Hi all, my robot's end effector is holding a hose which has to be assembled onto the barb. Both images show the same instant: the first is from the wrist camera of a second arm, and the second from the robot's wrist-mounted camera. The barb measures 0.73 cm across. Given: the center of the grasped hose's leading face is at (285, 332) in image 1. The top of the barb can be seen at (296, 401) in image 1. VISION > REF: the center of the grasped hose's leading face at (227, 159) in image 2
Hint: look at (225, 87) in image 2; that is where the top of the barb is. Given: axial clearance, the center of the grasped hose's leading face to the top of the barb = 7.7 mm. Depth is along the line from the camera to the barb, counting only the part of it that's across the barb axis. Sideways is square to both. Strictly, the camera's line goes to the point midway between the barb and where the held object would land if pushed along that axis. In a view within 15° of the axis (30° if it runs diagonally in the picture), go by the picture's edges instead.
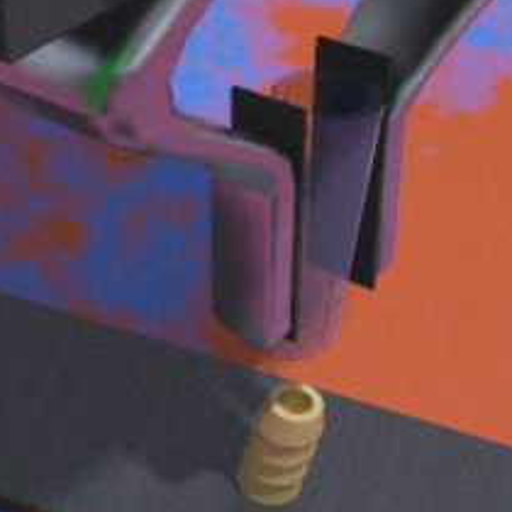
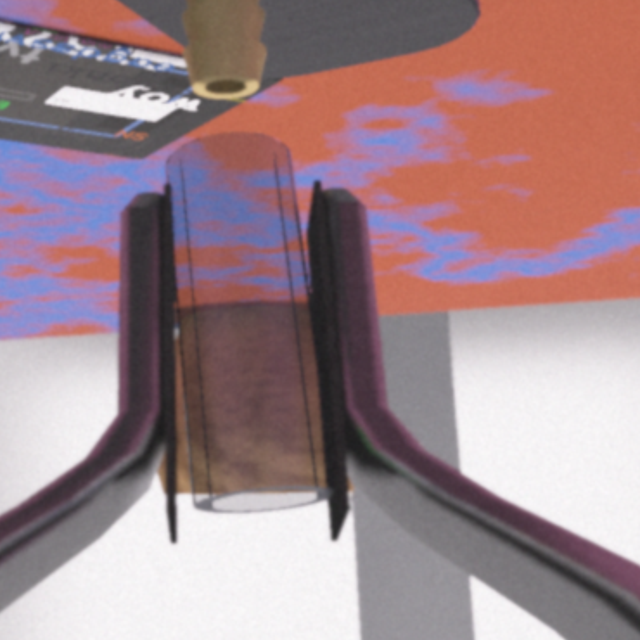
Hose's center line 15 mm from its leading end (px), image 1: (307, 208)
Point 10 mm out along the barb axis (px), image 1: (318, 336)
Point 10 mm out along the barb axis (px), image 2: (229, 199)
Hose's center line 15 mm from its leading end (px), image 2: (247, 337)
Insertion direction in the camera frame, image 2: [-0.02, -0.96, 0.28]
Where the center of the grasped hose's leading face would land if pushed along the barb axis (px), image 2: (225, 71)
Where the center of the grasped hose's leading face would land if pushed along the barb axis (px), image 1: (269, 382)
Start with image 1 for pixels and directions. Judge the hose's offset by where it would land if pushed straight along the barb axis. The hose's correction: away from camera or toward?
Toward the camera.
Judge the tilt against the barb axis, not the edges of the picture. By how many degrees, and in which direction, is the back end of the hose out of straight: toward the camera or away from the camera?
8°, away from the camera
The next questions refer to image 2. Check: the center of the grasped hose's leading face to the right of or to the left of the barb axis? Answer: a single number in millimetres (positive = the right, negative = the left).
0
